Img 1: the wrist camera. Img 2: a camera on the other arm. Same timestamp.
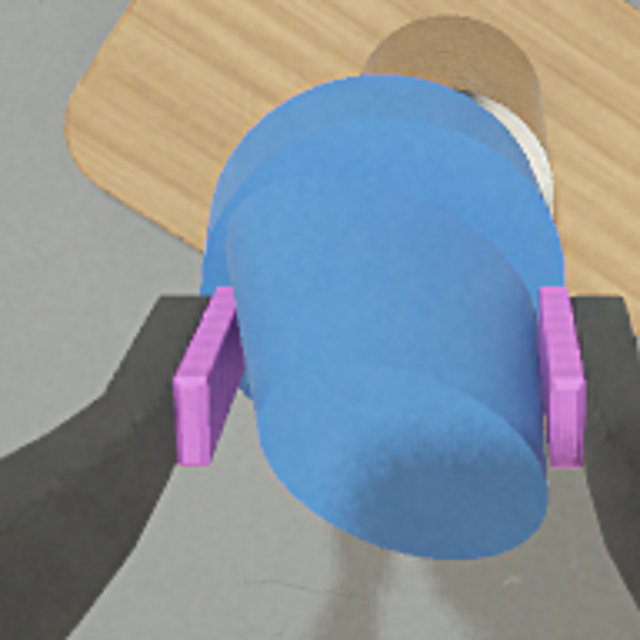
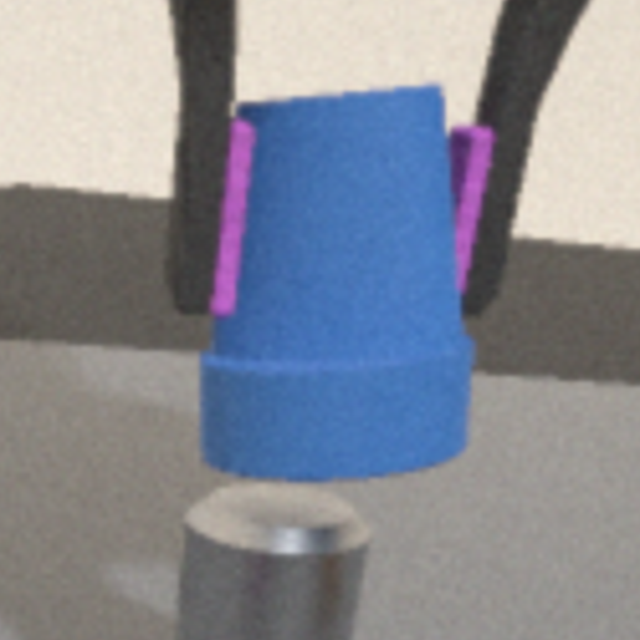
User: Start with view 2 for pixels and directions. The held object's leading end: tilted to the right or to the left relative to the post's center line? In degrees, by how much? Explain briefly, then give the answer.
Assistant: Leading end at (331, 450)
30 mm back along its center line: (337, 114)
If it were straight, that would be at (384, 113)
The difference has a component of 47.3 px to the left
At about 11.36 px/mm, that's 47.3 / 11.36 = 4.2 mm
Its tail end leans asin(4.2 / 30) = 8° that way, so its leading end points to the right
Answer: 8° right
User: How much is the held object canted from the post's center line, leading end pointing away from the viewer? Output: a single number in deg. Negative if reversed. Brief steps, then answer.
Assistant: If it were straight, the held object would be seen about 76° from end-on
It's seen about 78° from end-on
Its tail end leans 78 - 76 = 2° away from the viewer, so its leading end points toward the viewer
Answer: -2
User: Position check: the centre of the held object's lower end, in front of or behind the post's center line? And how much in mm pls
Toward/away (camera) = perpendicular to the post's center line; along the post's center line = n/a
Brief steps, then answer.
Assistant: View 2: leading end at (331, 450), post at (280, 504)
View 1: leading end at (377, 231), post at (438, 205)
Let g be the gap along the axis, d the offset away from view 2's camera, and s the offset to the right in view 2
s ≈ 4.2 mm
In view 2 it looks 5.7 mm out along the axis: 0.96 g + 0.28 d = 5.7
In view 1 it looks 2.4 mm out along the axis: 0.34 g + 0.91 d - 0.23 s = 2.4
Solving: g = 5.5 mm, d = 1.7 mm
Answer: 1.7 mm behind
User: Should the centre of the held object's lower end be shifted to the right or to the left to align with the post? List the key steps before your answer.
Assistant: Leading end at (331, 450), post at (280, 504)
Gap along the axis ≈ 5.5 mm
Pushed straight on, it lands at (323, 504)
Its miss has a component of 41.9 px to the right
Scale that way ≈ 9.94 px/mm
Offset = 41.9 / 9.94 = 4.2 mm
Answer: Left
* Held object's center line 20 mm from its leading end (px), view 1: (393, 362)
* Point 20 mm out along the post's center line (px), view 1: (429, 306)
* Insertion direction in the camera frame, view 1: [0.02, -0.27, 0.96]
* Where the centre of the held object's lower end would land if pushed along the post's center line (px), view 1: (382, 207)
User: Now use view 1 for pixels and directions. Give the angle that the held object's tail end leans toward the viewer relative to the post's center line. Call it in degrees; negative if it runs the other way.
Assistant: -3
